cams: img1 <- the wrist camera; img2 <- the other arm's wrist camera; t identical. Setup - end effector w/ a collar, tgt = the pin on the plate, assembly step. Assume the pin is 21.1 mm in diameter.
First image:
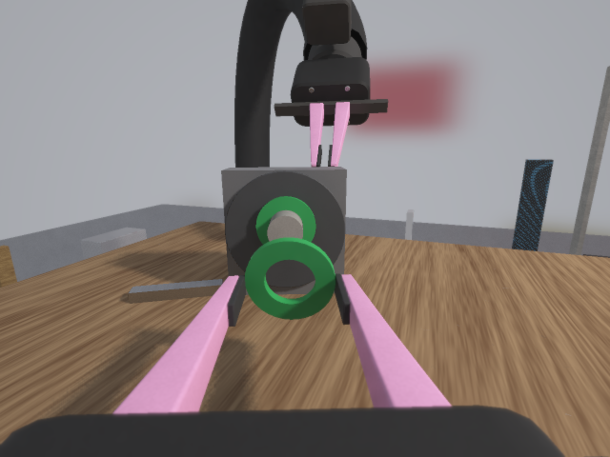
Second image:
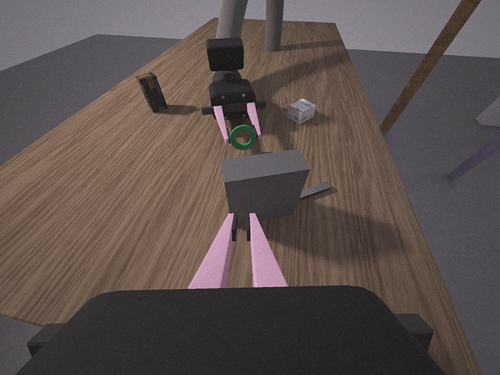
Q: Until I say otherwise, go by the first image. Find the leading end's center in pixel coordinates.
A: x=290, y=277
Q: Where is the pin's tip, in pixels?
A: x=285, y=233
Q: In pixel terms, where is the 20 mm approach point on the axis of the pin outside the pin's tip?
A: x=284, y=243
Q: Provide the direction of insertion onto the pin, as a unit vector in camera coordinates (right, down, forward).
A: [-0.03, -0.25, 0.97]
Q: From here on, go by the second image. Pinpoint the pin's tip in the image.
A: x=254, y=163
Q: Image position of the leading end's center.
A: x=243, y=138
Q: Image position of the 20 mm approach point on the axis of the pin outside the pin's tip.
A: x=251, y=152
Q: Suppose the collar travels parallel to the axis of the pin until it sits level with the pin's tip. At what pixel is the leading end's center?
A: x=251, y=166
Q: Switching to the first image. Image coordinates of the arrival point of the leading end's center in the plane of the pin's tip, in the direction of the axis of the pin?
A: x=291, y=241
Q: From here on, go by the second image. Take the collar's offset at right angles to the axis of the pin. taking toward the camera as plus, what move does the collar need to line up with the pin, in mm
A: +3.8 mm
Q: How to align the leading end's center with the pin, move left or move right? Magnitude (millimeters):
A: right, 4.8 mm
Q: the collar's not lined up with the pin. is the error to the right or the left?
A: to the left
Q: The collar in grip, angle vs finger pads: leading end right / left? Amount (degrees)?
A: Can't tell exactly from this view: probably between 49.0° left and 32.0° right. A closer look or another angle would help.
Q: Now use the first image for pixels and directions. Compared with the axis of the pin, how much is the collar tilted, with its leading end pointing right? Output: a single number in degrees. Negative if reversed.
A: 3.3
